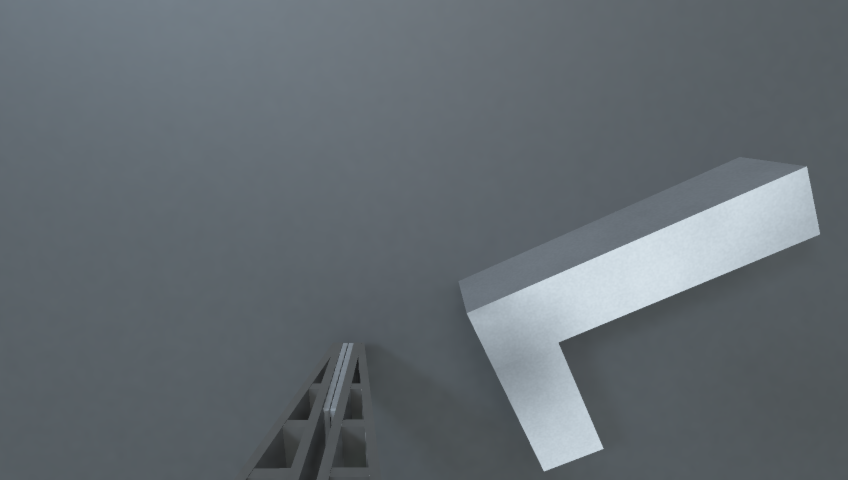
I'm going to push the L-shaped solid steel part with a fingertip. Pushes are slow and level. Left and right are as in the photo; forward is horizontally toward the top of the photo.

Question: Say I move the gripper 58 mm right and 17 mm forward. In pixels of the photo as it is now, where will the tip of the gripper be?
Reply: (534, 309)

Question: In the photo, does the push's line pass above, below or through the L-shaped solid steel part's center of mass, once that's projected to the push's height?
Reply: Through it

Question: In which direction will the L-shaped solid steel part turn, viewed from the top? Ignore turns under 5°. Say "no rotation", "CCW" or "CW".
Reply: no rotation

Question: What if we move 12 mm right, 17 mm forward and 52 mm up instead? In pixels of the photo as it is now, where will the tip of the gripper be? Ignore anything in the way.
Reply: (367, 434)
